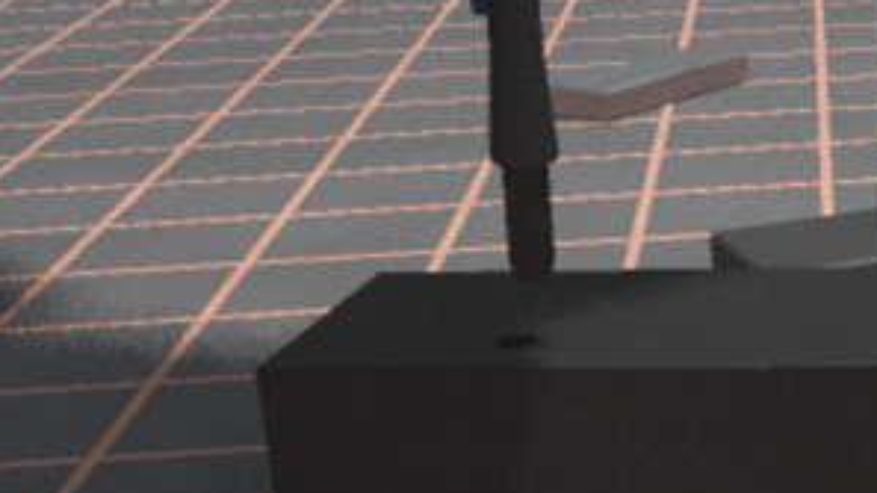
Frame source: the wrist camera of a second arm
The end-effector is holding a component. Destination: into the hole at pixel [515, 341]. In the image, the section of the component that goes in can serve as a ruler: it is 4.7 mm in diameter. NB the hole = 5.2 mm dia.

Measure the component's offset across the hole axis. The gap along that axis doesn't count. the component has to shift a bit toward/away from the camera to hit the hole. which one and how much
away, 19 mm
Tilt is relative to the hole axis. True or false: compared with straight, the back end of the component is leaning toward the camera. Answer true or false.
true
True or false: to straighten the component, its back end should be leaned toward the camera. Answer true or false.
false
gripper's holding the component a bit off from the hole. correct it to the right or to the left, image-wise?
to the left
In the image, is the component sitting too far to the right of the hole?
Yes
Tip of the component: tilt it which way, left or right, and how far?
2° to the right
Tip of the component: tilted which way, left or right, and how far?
2° to the left
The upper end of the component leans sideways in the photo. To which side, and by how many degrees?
Right, 2°
